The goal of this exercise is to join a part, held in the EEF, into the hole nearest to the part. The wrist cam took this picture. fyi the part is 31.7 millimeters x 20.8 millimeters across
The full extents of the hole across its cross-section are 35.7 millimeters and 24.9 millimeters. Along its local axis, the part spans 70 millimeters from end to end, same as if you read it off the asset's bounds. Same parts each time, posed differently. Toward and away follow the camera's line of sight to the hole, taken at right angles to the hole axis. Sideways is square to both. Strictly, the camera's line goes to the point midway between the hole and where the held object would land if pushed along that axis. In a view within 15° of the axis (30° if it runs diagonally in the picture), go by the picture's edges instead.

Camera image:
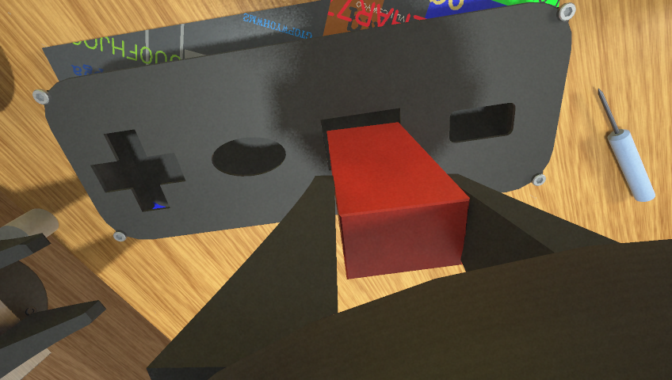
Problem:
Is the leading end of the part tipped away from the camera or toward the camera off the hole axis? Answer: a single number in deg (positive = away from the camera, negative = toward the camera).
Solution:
-1.7
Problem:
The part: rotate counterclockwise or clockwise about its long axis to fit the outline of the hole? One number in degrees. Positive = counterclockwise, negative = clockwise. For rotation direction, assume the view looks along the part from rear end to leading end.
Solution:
2.4
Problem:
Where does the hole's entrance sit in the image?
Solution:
[362, 140]
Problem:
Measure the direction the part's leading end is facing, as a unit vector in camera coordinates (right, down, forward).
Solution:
[-0.07, -0.46, 0.89]
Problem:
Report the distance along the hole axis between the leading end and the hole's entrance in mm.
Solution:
3.4 mm

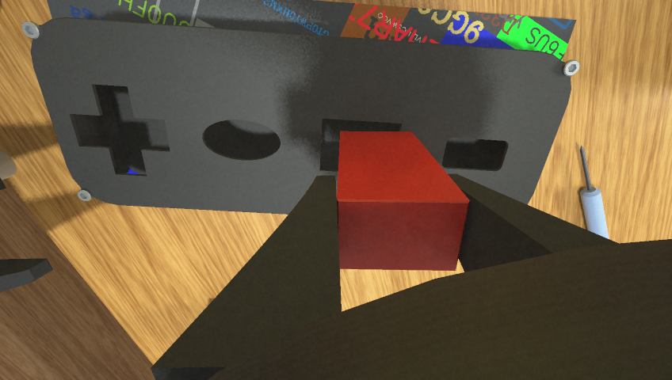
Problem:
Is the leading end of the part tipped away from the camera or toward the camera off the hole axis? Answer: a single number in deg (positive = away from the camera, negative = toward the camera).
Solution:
1.7
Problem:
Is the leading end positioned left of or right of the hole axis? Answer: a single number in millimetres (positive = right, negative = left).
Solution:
5.9
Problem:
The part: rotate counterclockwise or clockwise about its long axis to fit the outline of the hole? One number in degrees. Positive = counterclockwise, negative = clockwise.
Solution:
-3.7
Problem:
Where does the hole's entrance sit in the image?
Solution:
[359, 147]
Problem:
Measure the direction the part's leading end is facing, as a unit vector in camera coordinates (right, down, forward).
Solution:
[0.02, -0.41, 0.91]
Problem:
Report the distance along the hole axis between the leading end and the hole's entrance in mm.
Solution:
2.1 mm

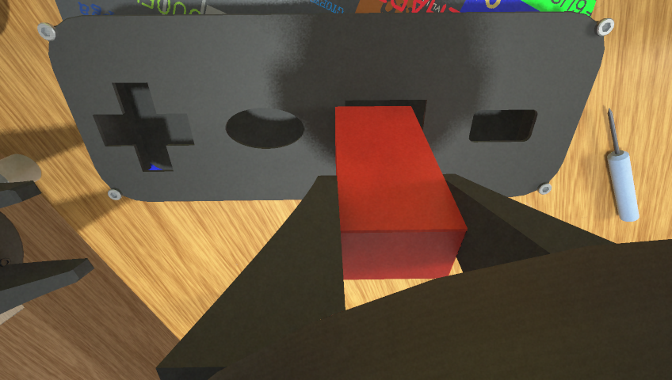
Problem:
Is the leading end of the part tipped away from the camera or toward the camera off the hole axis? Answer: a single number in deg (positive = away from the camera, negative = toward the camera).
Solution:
-10.0
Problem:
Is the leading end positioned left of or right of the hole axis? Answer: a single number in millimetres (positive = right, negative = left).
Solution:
-5.3
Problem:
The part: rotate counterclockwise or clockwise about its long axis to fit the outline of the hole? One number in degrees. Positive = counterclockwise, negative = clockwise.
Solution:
0.0
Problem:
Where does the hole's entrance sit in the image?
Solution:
[384, 127]
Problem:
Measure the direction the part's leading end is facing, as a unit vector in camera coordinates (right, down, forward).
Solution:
[-0.02, -0.65, 0.76]
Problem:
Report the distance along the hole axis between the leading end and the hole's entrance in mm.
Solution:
4.5 mm

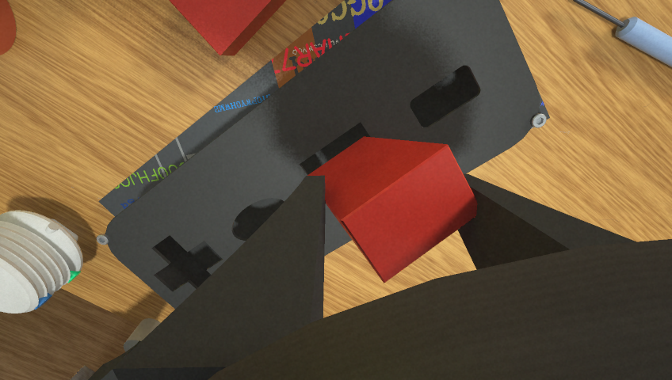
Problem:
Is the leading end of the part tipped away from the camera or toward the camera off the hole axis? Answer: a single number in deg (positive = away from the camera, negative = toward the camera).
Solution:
11.4
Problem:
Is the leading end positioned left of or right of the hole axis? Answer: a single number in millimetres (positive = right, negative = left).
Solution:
1.6
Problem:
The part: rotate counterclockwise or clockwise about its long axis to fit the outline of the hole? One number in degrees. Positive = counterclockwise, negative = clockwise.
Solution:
3.1
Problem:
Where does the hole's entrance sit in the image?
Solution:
[343, 164]
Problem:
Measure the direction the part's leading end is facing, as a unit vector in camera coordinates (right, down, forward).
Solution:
[-0.21, -0.19, 0.96]
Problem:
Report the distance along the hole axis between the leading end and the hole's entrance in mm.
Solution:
7.7 mm

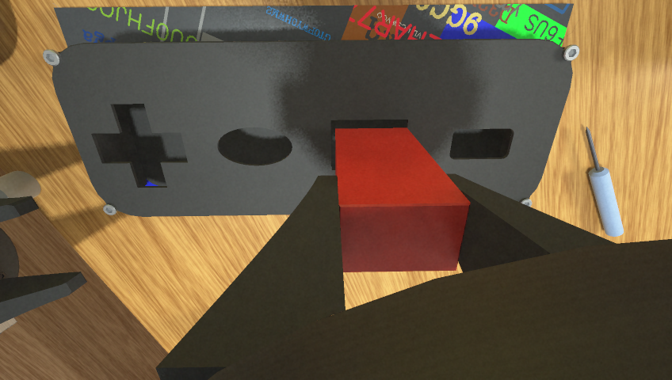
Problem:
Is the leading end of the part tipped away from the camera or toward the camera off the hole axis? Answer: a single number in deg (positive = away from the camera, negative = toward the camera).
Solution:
0.0
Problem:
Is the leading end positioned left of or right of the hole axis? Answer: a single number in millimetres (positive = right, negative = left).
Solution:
0.0
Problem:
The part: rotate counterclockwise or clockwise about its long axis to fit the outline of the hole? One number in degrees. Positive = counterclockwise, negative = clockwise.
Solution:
0.0
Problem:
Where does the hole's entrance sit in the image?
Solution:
[368, 145]
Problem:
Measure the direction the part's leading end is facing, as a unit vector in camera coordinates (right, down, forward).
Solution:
[-0.01, -0.44, 0.90]
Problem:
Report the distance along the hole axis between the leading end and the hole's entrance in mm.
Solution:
7.0 mm

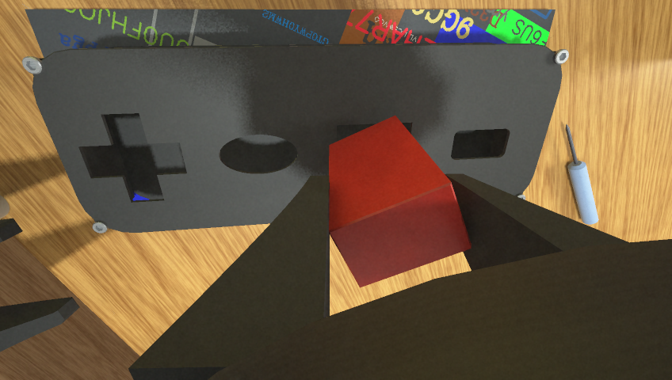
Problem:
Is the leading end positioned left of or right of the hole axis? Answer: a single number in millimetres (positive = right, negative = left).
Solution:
-3.2
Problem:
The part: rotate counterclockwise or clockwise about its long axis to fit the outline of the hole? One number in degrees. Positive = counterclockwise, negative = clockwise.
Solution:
-24.3
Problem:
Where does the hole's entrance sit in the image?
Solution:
[373, 149]
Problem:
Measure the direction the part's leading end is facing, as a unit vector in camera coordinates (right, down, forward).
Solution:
[-0.01, -0.44, 0.90]
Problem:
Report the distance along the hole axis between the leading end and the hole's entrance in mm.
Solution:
6.6 mm

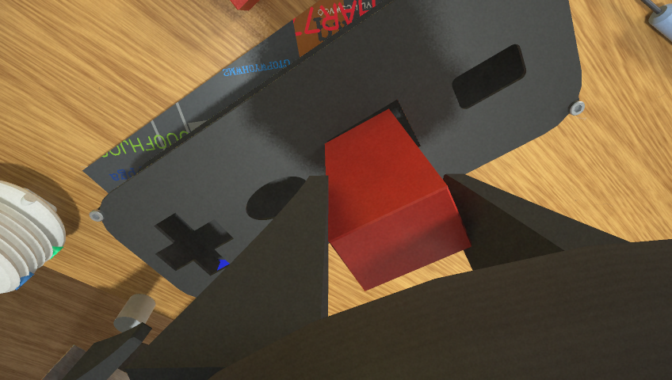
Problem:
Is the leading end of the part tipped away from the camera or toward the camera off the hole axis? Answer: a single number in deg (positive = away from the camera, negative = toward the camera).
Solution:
0.0
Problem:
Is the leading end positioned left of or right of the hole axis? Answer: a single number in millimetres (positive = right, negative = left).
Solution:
-3.5
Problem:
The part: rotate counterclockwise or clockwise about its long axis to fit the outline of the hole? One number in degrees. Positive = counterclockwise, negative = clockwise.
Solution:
2.1
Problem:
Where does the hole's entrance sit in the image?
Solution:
[373, 143]
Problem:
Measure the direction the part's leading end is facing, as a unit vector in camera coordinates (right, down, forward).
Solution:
[-0.05, -0.49, 0.87]
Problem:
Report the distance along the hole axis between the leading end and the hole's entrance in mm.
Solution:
0.2 mm

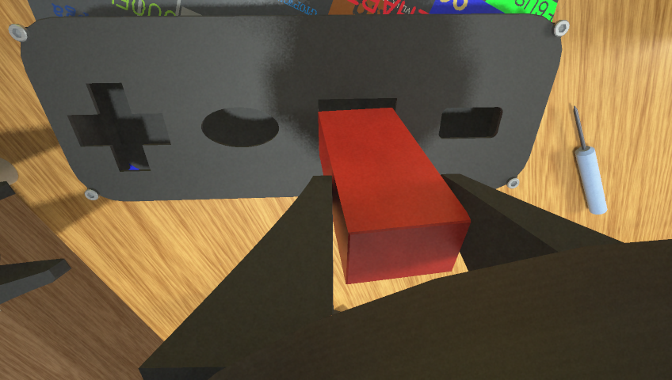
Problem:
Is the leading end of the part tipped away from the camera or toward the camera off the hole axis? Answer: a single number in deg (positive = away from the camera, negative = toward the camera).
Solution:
-10.9
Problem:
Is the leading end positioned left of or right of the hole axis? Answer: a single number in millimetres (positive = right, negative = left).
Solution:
-2.0
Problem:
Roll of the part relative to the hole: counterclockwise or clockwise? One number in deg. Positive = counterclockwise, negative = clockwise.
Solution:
0.0
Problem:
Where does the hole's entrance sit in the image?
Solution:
[356, 125]
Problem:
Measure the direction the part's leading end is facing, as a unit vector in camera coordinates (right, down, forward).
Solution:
[-0.15, -0.62, 0.77]
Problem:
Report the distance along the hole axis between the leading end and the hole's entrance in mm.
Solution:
9.6 mm
